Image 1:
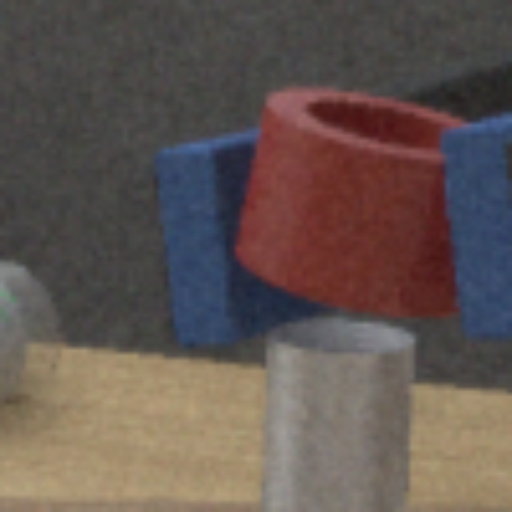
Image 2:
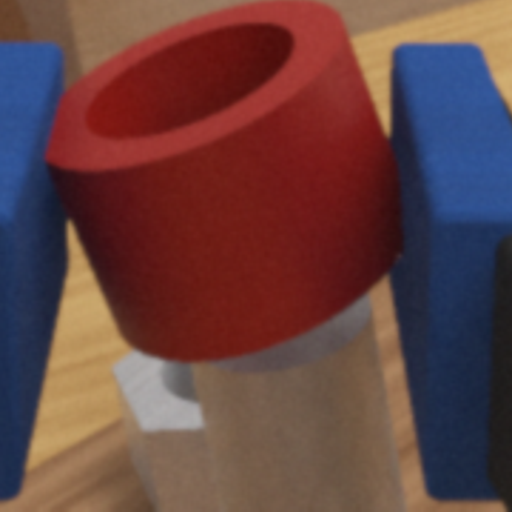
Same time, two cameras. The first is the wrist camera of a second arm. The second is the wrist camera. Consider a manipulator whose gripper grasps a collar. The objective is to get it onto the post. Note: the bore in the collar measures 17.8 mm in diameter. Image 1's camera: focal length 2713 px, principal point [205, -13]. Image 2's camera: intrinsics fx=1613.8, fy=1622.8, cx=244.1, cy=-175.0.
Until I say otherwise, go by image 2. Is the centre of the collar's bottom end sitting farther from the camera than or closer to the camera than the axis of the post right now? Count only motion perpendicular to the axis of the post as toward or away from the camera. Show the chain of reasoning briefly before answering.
Image 2: leading end at [264, 261], post at [277, 317]
Image 1: leading end at [353, 276], post at [341, 336]
Let g be the gap along the axis, d the offset away from image 2's camera, and s the offset to the right in image 2
s ≈ -0.2 mm
In image 2 it looks 4.4 mm out along the axis: 0.86 g + 0.51 d = 4.4
In image 1 it looks 6.5 mm out along the axis: 0.98 g - 0.2 d + 0.09 s = 6.5
Solving: g = 6.3 mm, d = -1.9 mm
Final answer: Closer
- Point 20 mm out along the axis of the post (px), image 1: [349, 152]
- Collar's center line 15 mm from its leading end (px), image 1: [382, 143]
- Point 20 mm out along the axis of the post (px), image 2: [235, 96]
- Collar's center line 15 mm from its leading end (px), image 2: [198, 101]
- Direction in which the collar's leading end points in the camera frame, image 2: [0.35, 0.91, 0.23]
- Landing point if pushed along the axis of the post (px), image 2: [277, 330]
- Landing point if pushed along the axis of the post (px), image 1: [351, 333]

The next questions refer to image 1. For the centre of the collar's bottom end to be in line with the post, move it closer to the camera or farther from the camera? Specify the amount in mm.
Closer, 1.7 mm

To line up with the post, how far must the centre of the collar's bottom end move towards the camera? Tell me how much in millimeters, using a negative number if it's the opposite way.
1.7

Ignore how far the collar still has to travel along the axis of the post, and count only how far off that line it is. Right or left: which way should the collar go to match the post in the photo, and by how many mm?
Left, 1.0 mm
